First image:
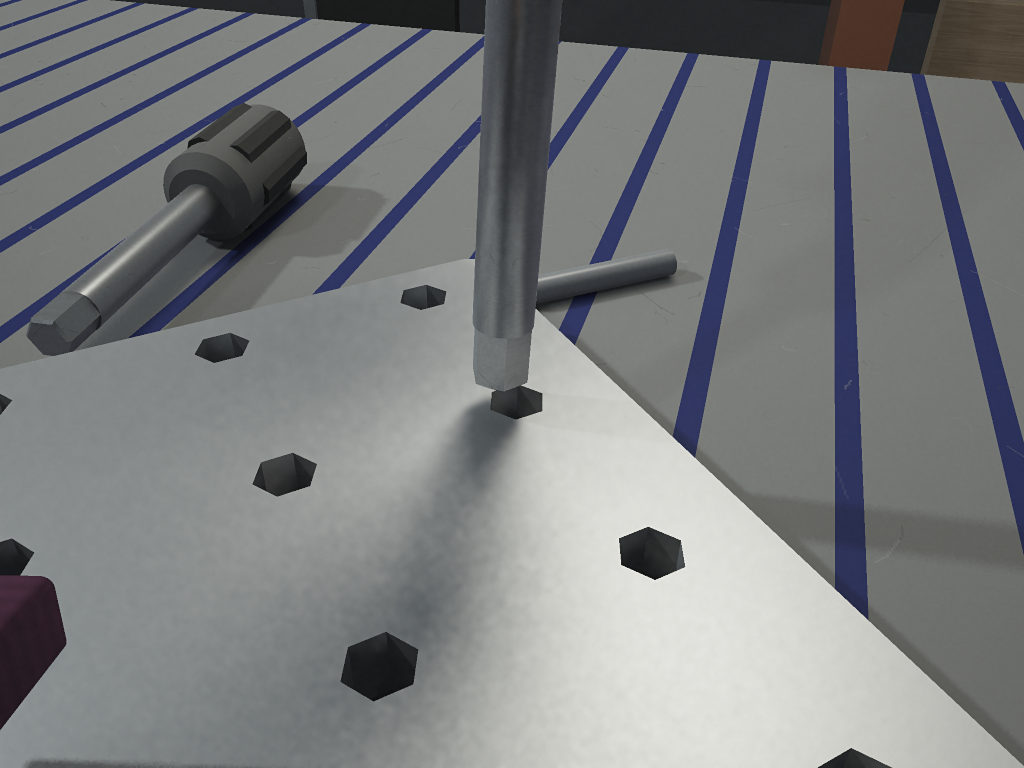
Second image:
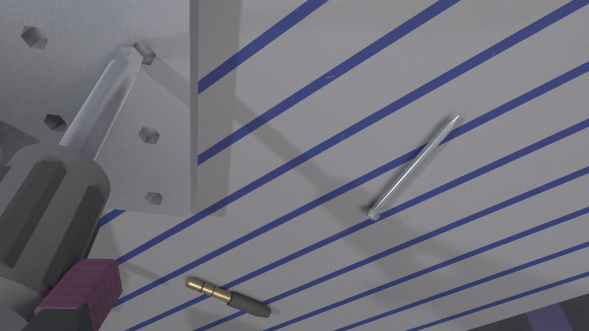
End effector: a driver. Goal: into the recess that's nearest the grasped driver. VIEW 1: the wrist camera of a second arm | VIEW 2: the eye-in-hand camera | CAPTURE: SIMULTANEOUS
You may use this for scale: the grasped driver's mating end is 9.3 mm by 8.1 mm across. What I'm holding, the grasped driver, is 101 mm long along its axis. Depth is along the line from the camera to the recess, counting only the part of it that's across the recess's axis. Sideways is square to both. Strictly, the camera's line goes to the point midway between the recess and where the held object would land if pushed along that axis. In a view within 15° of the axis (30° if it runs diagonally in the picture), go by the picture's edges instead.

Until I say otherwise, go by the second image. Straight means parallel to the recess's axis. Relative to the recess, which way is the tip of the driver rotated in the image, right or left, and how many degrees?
Left, 3 degrees

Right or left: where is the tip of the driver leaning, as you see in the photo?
left

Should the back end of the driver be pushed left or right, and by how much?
Left, 3°

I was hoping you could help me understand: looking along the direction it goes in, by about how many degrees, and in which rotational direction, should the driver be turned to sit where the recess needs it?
9° clockwise

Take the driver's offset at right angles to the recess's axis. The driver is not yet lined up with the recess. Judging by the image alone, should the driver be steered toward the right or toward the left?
Toward the right
